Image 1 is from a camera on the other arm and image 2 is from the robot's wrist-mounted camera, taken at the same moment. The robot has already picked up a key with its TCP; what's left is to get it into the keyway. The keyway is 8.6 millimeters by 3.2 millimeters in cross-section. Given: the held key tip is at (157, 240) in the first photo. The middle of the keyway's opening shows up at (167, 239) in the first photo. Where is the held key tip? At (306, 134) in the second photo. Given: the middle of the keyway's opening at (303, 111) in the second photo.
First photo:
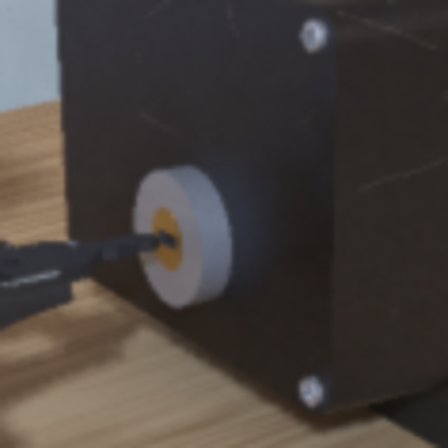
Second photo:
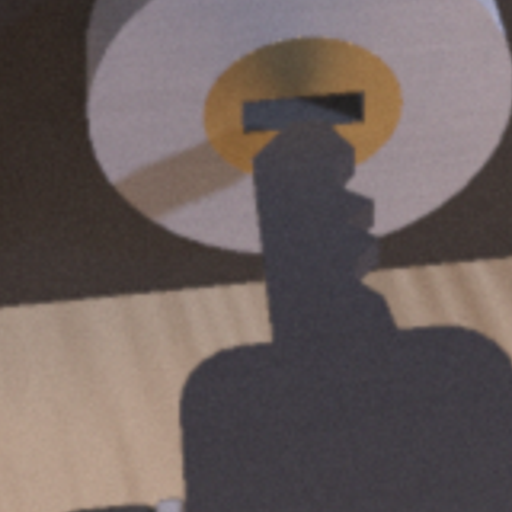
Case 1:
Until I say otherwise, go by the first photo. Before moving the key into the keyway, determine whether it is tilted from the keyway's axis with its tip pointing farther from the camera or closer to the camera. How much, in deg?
closer, 0.1°
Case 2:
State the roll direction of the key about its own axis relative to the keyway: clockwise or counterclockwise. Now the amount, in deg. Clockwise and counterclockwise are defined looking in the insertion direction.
0.0°
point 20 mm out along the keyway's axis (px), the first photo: (82, 256)
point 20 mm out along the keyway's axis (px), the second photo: (338, 342)
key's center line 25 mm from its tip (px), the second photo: (354, 445)
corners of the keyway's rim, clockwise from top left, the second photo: (240, 101), (364, 89), (364, 122), (242, 133)
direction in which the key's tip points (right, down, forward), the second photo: [-0.10, -0.66, 0.74]
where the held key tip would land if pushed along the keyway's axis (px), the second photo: (303, 110)
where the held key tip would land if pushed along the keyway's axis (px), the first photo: (167, 239)
